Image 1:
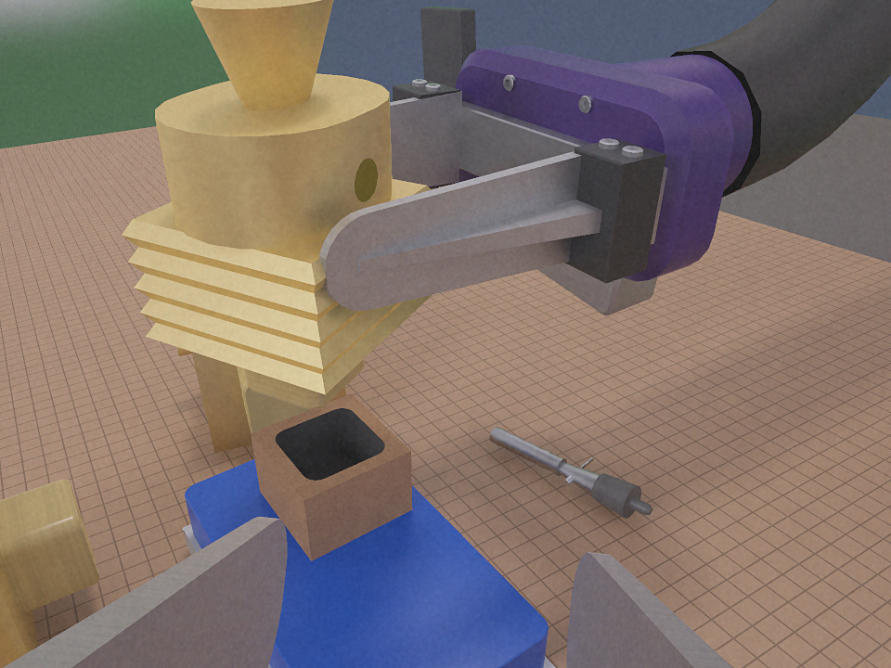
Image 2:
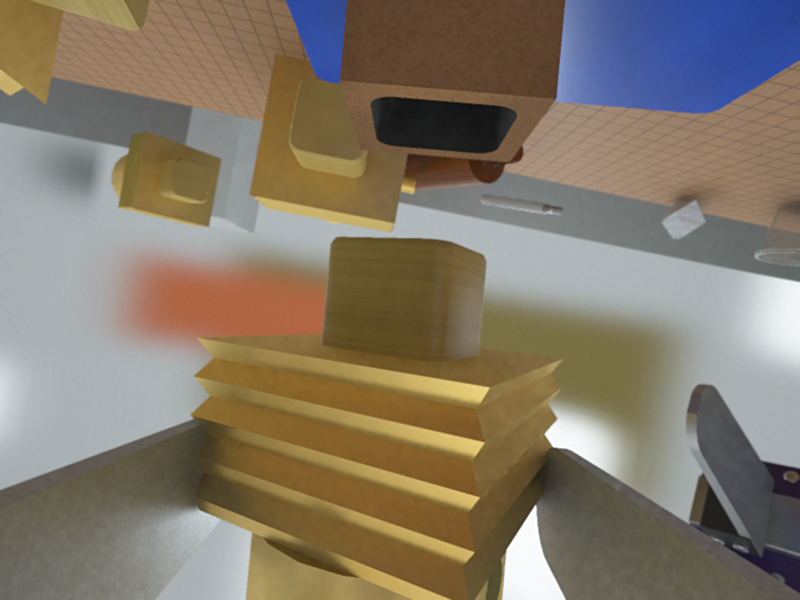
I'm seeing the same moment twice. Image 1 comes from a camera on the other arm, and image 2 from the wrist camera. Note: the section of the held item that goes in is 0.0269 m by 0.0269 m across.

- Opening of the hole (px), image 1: (329, 442)
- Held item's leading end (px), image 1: (306, 376)
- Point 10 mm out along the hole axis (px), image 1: (327, 416)
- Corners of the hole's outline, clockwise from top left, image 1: (270, 435), (346, 404), (390, 448), (310, 484)
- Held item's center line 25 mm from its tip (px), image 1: (298, 301)
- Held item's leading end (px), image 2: (411, 247)
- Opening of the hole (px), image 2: (440, 128)
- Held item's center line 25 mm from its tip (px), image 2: (401, 364)
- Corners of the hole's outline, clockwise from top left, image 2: (368, 94), (522, 107), (494, 155), (377, 144)
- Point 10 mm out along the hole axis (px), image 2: (435, 177)
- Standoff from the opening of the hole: 24 mm
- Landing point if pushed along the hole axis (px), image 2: (422, 133)
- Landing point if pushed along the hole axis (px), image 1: (313, 440)

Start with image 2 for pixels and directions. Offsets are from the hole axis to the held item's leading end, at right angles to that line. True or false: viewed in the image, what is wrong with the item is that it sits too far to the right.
False

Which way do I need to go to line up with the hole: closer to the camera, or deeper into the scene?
Closer to the camera.

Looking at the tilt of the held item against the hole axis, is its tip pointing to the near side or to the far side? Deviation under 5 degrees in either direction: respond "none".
none

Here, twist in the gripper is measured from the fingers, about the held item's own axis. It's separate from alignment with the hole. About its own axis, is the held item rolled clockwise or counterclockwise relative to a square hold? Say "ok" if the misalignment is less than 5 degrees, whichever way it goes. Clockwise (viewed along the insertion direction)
Counterclockwise

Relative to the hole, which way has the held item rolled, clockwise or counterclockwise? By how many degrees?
27 degrees counterclockwise

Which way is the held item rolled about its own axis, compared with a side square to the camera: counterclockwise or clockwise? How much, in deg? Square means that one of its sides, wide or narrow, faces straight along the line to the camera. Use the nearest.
27 degrees counterclockwise

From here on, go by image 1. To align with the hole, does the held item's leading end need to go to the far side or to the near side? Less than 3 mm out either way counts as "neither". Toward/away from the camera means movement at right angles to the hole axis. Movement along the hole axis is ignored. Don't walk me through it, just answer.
neither

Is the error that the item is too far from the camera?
Yes
